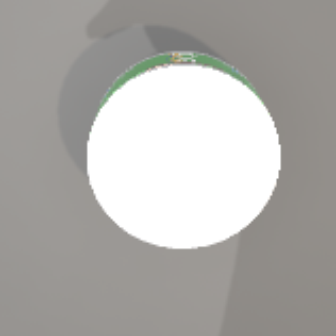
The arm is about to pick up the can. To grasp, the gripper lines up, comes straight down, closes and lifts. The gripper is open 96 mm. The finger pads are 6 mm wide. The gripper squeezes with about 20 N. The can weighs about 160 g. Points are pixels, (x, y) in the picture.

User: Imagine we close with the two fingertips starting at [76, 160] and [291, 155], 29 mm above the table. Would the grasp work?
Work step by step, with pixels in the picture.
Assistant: Way in: clear.
The fingers overlap it by 6 mm from their tips.
Width at the pads: 84 mm
Once gripped, the pads press on it head-on.
Weight: about 160 g
Center of mass: [182, 148], 1 mm horizontally from the middle of where it's gripped
The pads can hold that.
Answer: Yes.
